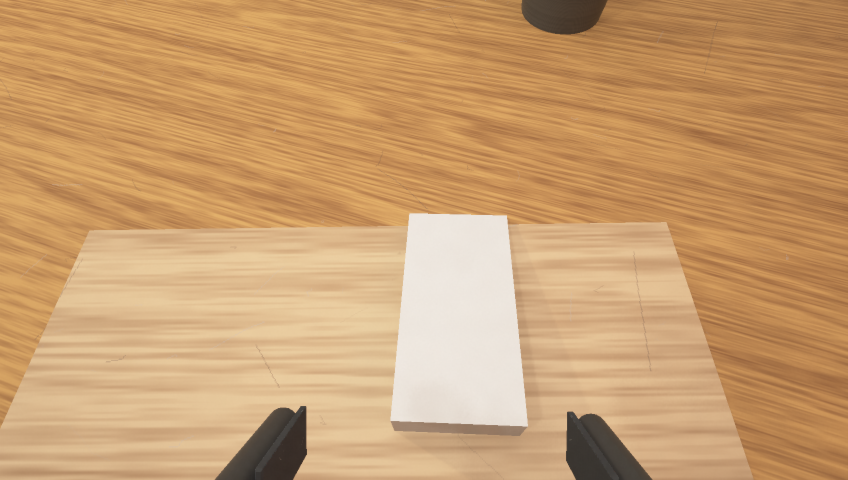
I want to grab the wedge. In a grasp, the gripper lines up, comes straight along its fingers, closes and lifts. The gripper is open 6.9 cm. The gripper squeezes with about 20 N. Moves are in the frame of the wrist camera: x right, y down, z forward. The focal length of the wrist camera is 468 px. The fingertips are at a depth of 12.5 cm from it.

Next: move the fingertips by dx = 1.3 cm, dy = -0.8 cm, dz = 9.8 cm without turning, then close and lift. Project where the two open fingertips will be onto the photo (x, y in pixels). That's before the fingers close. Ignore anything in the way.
(385, 329) and (531, 331)

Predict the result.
It's held firmly, and lifts cleanly.

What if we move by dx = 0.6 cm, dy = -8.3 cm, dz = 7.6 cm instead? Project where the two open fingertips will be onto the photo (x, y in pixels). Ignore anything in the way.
(365, 166) and (526, 167)

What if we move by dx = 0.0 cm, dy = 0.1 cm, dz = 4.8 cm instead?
(339, 380) and (526, 383)
